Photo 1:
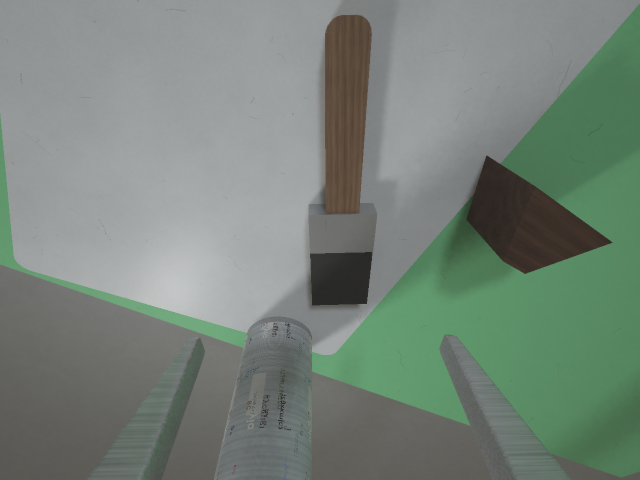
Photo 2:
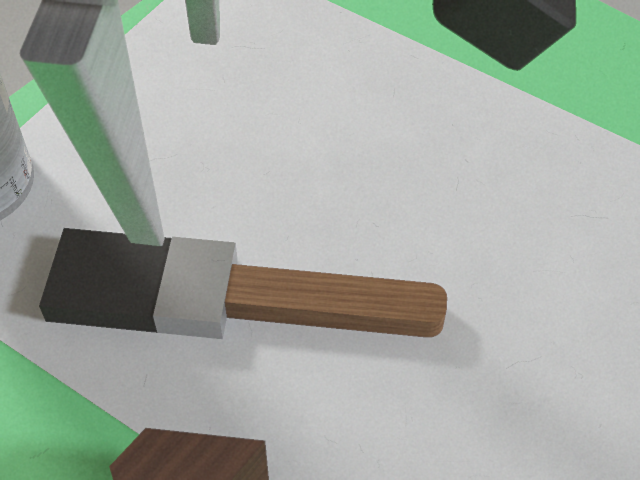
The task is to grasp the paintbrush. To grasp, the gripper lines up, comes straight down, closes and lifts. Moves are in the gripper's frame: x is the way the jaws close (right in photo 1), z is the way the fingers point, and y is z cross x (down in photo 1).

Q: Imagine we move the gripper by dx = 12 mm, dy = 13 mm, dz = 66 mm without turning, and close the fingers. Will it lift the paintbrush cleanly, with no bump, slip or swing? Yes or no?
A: No

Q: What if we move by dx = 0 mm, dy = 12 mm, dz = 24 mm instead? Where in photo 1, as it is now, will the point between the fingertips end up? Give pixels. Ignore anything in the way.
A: (321, 314)

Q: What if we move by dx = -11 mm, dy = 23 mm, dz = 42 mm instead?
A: (299, 302)

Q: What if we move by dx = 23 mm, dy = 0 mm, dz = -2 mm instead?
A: (385, 348)

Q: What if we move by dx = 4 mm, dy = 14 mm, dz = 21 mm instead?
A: (330, 323)

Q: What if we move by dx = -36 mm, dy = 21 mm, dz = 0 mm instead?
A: (234, 376)
